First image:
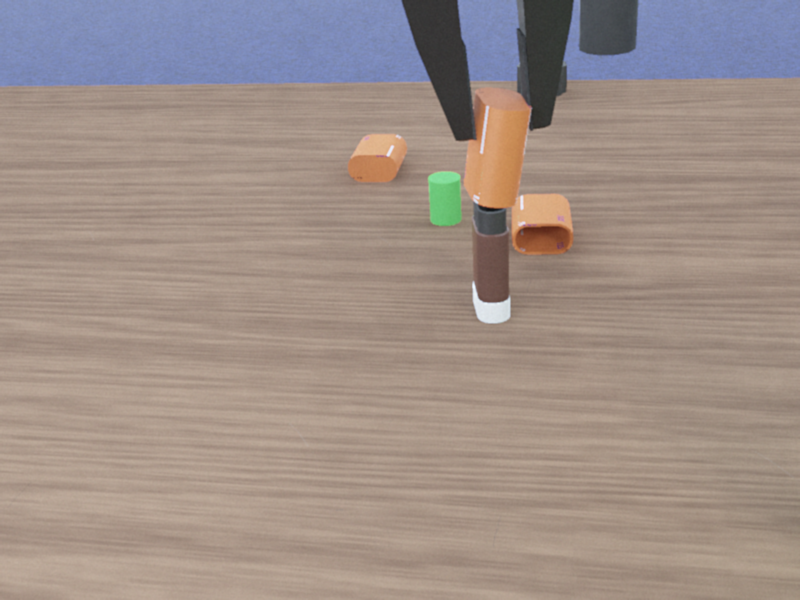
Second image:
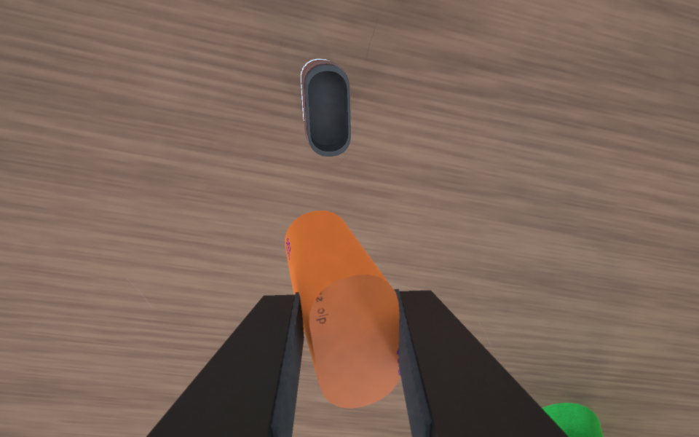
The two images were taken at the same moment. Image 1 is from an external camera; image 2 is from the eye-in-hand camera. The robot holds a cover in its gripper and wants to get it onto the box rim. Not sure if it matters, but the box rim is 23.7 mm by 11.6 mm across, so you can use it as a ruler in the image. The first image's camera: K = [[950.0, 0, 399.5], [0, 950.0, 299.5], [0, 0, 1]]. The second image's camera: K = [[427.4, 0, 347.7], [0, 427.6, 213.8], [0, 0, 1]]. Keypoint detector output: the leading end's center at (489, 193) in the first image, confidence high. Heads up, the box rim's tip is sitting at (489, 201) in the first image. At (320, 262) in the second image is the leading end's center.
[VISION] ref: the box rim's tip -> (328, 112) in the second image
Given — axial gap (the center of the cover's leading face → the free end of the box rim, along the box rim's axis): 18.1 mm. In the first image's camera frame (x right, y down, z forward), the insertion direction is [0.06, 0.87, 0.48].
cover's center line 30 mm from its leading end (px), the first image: (501, 111)
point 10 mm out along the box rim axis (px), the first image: (489, 178)
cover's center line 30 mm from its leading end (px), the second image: (352, 330)
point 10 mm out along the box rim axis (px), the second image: (331, 117)
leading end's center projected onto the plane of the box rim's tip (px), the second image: (317, 234)
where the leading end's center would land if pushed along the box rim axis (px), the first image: (490, 239)

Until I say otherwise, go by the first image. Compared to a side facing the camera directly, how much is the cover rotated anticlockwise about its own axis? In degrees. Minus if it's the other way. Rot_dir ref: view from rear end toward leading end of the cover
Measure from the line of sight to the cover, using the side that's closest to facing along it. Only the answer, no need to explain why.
15.8

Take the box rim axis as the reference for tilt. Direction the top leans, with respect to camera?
Away from the camera.

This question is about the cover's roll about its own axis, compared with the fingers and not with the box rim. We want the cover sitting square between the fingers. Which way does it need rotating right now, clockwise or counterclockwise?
It needs rotating clockwise, by 4.9°.

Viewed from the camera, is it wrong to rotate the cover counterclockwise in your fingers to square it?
Yes

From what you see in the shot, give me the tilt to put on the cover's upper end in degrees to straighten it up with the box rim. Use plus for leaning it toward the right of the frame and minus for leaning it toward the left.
-8.5°

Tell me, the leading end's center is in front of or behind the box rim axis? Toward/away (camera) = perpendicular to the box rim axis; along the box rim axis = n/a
in front

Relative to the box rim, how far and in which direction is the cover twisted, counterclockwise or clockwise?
It's twisted 4.7° counterclockwise.

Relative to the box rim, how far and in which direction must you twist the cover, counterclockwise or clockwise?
Twist it 4.7° clockwise.
